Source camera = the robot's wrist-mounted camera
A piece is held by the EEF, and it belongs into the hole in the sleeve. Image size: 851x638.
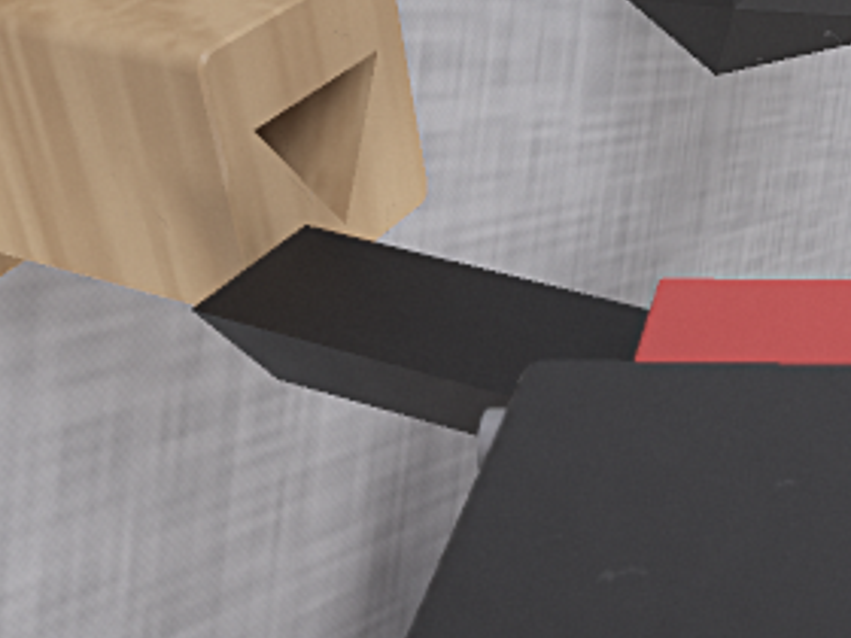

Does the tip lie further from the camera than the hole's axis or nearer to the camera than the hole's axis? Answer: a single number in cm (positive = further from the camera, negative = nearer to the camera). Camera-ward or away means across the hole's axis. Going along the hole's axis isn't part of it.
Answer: -0.5
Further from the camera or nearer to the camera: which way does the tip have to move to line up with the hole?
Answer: further
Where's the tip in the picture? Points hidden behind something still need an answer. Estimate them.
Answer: [252, 302]
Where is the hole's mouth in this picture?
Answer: [327, 135]
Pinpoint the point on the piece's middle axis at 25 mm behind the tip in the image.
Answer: [487, 365]
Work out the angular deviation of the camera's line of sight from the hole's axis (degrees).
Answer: 52°
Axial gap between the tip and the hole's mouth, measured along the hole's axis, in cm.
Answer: 0.1 cm
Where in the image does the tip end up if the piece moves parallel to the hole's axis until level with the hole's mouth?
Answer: [242, 299]
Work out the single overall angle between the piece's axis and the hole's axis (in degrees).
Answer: 0°
